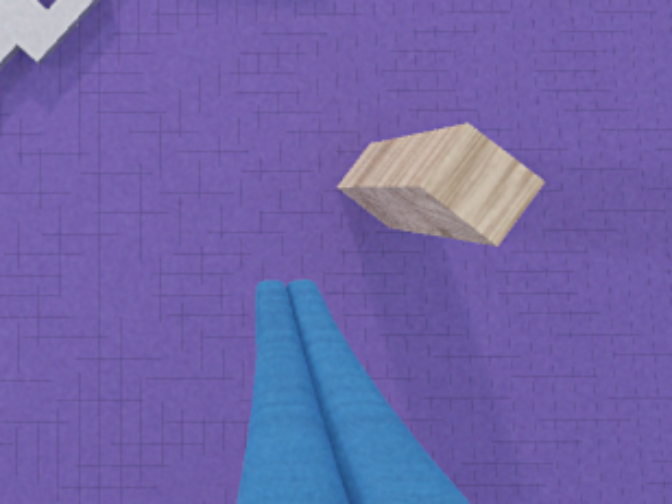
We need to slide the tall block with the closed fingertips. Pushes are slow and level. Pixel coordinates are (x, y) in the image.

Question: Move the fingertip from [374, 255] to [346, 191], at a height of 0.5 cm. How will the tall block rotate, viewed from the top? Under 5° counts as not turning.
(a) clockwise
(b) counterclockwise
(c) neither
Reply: a
